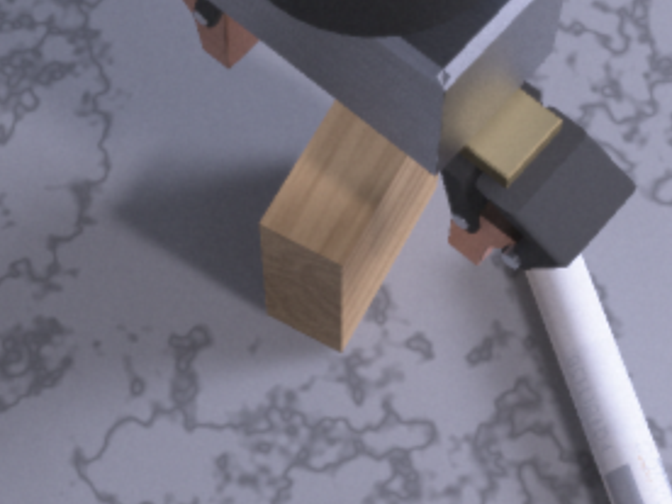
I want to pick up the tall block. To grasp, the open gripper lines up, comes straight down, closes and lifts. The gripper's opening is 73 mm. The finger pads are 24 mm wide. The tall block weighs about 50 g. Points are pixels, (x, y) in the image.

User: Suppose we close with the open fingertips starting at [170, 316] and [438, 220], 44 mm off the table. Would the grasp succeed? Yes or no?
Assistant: No
